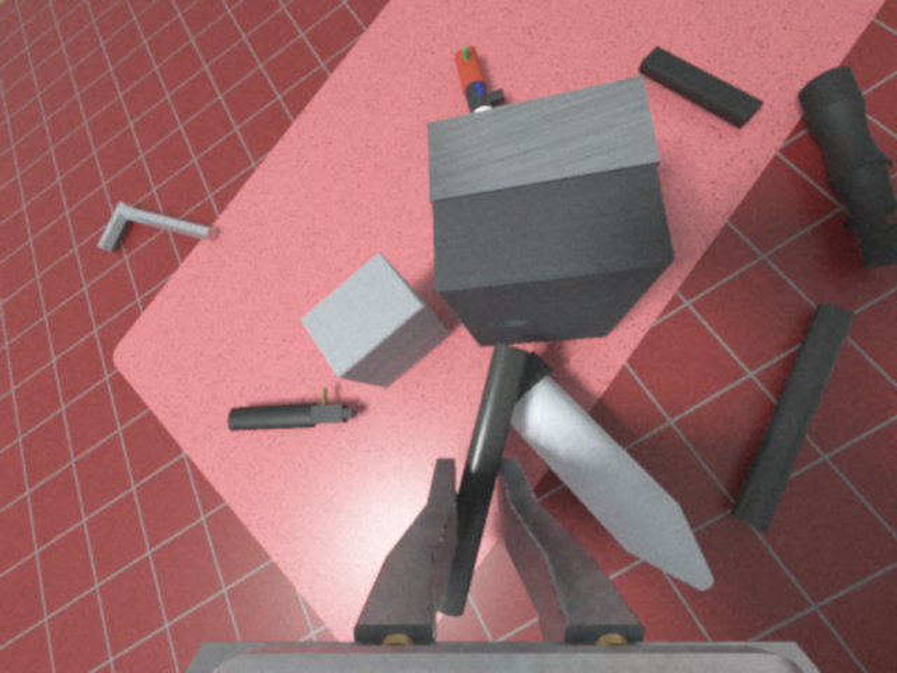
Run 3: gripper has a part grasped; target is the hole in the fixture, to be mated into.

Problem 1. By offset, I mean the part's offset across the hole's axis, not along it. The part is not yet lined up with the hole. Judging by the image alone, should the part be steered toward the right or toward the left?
Toward the right

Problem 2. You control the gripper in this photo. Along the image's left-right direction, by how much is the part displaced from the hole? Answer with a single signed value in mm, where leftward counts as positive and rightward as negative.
+1 mm

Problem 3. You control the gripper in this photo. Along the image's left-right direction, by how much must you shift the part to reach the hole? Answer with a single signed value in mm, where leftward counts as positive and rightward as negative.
-1 mm

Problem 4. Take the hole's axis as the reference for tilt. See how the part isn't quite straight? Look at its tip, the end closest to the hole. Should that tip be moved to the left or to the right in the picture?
Left

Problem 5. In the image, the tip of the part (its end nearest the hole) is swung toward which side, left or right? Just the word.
right

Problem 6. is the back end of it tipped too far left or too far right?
left

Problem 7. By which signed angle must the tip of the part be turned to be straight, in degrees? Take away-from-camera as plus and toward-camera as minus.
+7.3°

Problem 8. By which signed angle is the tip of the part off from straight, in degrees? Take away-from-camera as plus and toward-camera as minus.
-7.3°

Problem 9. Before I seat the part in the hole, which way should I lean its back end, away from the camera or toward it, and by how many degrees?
Toward the camera, by 7.3 degrees.
